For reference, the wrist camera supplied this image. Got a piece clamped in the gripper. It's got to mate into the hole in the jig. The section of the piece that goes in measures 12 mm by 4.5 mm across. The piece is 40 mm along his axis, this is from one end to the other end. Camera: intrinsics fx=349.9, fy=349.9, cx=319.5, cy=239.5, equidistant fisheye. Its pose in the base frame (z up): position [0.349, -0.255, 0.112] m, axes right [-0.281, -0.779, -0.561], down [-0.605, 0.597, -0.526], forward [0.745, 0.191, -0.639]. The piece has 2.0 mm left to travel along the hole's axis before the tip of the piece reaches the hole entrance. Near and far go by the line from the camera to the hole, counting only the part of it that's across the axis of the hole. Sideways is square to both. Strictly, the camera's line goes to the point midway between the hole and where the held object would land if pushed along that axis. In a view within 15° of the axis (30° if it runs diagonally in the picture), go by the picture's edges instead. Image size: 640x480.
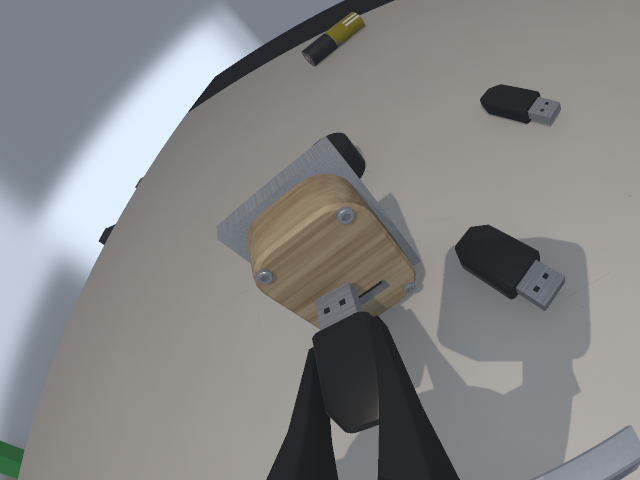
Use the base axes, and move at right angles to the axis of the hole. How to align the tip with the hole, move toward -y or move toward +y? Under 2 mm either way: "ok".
-y
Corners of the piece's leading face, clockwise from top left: (314, 299), (348, 280), (355, 287), (322, 305)
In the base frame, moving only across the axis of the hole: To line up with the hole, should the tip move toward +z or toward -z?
-z
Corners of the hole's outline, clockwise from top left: (351, 301), (383, 278), (390, 285), (359, 307)
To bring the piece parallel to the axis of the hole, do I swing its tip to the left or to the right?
Left
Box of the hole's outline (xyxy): [351, 278, 390, 307]
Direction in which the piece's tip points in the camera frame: [-0.17, -0.69, 0.71]
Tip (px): (334, 293)
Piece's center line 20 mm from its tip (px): (349, 353)
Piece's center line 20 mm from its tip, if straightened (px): (357, 348)
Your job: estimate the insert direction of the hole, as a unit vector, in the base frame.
[1.00, -0.01, 0.00]
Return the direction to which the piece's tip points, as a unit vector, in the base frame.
[0.99, -0.14, 0.01]
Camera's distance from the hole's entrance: 11.3 cm
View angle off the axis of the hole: 53.6°
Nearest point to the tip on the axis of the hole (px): (373, 297)
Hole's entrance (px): (371, 293)
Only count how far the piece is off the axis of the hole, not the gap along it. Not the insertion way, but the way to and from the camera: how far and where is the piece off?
10.1 mm too close to the camera
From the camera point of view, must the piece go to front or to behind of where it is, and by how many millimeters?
To behind, 10.1 mm
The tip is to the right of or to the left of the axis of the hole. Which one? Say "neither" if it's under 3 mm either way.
Left
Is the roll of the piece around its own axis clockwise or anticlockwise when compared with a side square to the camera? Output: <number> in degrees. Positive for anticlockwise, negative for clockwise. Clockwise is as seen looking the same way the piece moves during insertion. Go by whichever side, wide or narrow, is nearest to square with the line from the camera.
24.8
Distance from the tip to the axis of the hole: 14.3 mm
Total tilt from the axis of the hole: 7.6°
